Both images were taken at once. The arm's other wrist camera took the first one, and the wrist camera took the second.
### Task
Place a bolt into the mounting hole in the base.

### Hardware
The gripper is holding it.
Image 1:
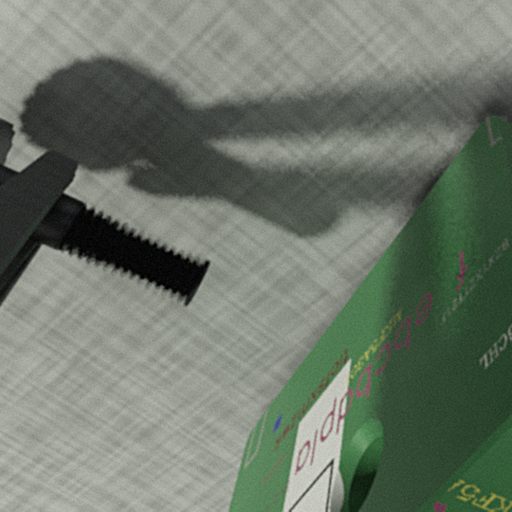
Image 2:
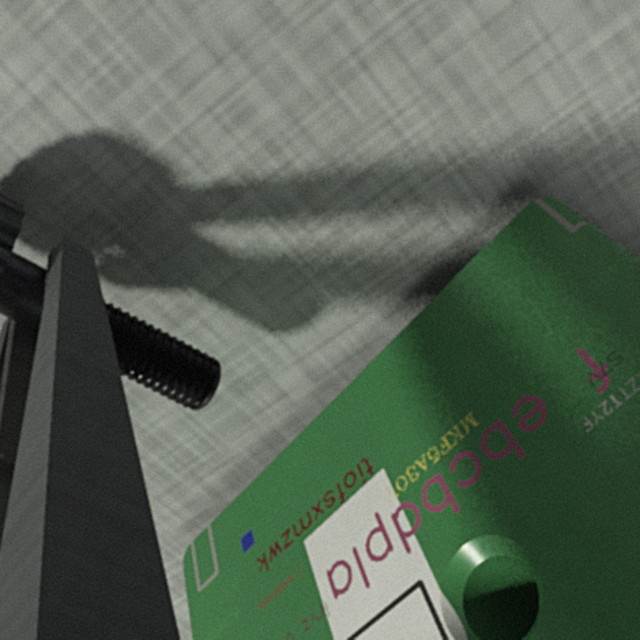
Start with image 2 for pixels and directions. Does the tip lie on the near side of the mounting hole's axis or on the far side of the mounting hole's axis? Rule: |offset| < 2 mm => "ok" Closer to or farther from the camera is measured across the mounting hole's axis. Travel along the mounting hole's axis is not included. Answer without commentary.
Far side

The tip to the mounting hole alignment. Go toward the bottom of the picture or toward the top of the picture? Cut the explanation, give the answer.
Down
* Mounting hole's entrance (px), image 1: (356, 471)
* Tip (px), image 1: (199, 283)
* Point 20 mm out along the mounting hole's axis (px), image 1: (232, 420)
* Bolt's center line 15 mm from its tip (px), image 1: (124, 250)
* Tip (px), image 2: (205, 385)
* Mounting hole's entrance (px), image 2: (488, 594)
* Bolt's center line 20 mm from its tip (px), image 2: (106, 334)
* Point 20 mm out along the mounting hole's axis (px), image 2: (375, 537)
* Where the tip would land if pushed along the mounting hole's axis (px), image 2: (339, 455)
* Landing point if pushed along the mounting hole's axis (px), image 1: (337, 347)

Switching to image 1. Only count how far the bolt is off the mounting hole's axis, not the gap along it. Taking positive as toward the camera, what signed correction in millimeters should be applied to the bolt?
+35.9 mm

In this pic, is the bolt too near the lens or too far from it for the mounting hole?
Too far
